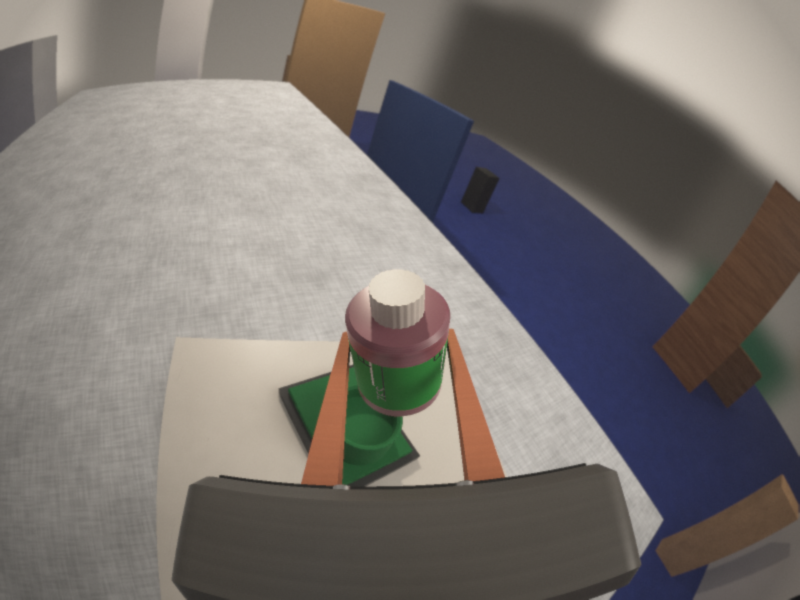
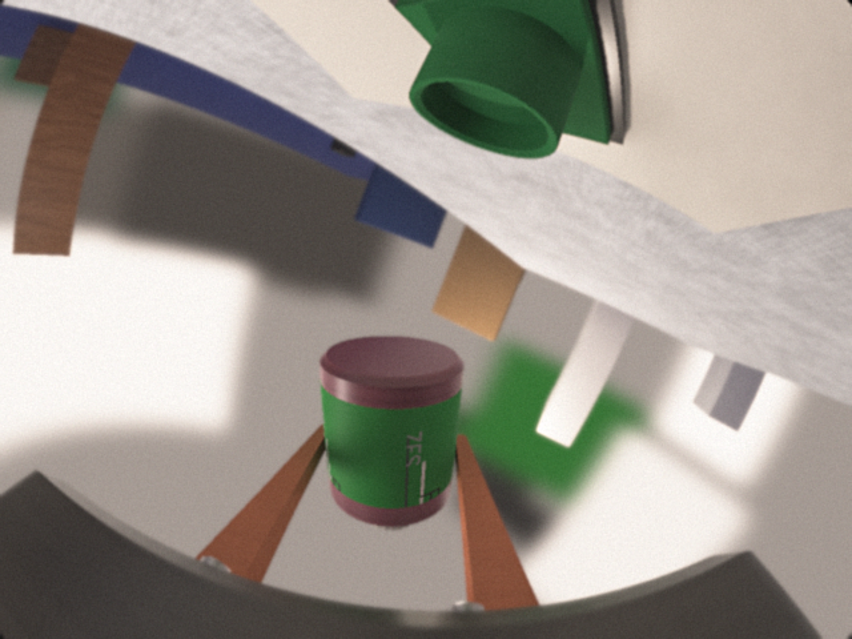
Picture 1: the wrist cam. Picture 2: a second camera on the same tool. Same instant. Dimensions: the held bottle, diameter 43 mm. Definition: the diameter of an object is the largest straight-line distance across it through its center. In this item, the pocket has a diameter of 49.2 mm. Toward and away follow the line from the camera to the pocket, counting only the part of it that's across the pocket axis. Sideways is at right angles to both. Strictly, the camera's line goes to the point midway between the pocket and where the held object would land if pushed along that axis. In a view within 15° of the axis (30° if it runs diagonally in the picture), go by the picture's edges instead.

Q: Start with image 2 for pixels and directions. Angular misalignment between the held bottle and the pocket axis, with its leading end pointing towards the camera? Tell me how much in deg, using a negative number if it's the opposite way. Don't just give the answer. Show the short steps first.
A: If it were straight, the held bottle would be seen about 109° from end-on
It's seen about 108° from end-on
Its back end leans 109 - 108 = 1° closer to the camera, so its leading end points farther from the camera
Answer: -1
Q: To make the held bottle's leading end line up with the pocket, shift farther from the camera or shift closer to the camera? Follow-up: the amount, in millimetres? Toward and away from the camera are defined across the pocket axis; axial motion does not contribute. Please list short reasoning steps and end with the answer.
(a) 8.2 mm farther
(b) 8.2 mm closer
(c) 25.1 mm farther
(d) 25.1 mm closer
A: Image 2: leading end at (392, 352), pocket at (481, 123)
Image 1: leading end at (399, 381), pocket at (366, 414)
Let g be the gap along the axis, d the offset away from image 2's camera, and s the offset to the right in image 2
s ≈ -0.3 mm
In image 2 it looks 66.6 mm out along the axis: 0.91 g + 0.4 d = 66.6
In image 1 it looks 22.7 mm out along the axis: 0.51 g + 0.81 d - 0.29 s = 22.7
Solving: g = 84.2 mm, d = -25.1 mm
Answer: c
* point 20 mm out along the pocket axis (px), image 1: (372, 401)
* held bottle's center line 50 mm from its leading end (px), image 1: (397, 312)
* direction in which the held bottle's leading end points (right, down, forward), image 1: [0.02, 0.74, 0.68]
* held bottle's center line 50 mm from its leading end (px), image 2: (390, 484)
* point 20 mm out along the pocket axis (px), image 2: (463, 169)
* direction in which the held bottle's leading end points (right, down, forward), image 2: [0.05, -0.98, -0.20]
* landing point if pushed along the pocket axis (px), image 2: (492, 94)
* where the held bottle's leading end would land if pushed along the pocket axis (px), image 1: (365, 444)
